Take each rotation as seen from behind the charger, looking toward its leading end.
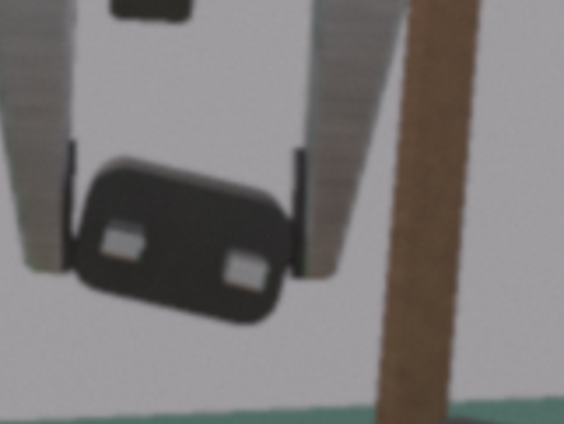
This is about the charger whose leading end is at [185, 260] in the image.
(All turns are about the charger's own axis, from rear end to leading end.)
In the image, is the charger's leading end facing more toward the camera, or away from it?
toward
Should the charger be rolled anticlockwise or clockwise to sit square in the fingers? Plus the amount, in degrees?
12° clockwise
